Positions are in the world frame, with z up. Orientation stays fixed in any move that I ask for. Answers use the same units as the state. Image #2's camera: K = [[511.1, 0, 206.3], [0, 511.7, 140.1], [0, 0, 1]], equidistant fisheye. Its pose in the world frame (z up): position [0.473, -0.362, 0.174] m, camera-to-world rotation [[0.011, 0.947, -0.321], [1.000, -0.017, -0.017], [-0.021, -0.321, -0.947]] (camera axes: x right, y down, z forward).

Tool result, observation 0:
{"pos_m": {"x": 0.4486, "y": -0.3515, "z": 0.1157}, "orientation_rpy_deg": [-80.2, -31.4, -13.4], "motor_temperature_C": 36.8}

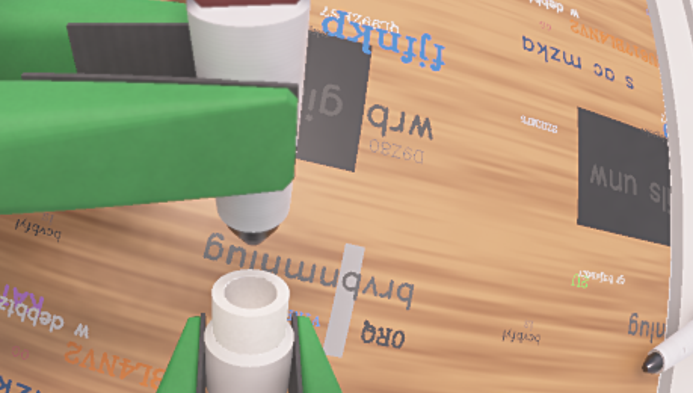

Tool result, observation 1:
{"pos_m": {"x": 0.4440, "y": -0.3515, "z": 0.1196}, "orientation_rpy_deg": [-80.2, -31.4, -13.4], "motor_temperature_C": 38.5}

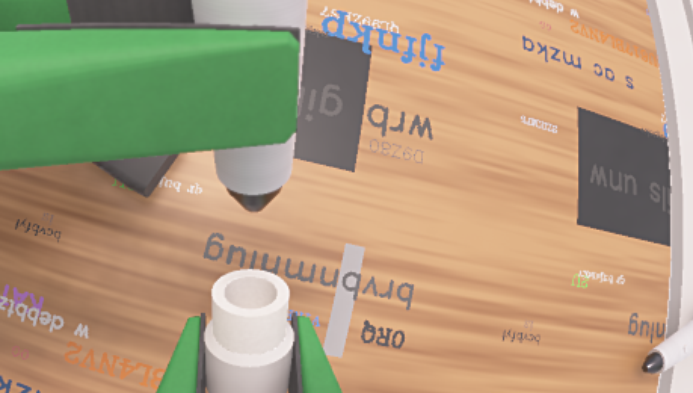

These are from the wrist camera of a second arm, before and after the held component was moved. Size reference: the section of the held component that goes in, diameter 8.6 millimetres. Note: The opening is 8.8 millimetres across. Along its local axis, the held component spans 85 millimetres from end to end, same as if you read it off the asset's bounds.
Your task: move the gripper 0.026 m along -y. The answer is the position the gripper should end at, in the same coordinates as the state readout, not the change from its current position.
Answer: {"x": 0.4440, "y": -0.3775, "z": 0.1196}
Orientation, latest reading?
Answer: [-80.2, -31.4, -13.4]
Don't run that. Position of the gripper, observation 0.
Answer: {"x": 0.4486, "y": -0.3515, "z": 0.1157}
